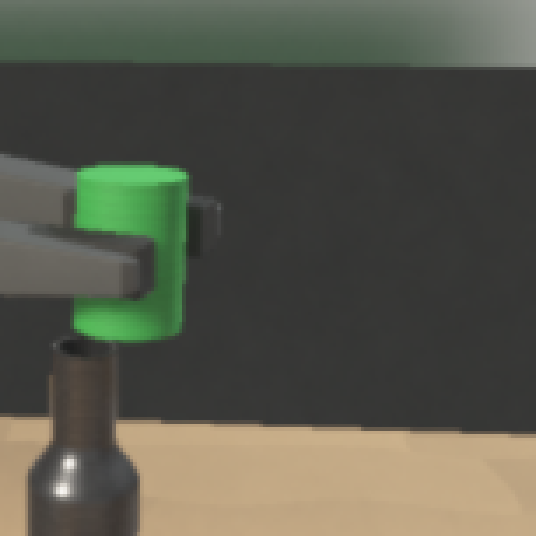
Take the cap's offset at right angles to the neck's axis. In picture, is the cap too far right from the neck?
Yes
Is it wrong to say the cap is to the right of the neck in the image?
No
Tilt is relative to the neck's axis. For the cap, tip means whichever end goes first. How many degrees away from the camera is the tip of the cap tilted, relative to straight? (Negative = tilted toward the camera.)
-6°
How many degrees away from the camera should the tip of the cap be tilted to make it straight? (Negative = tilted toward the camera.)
6°
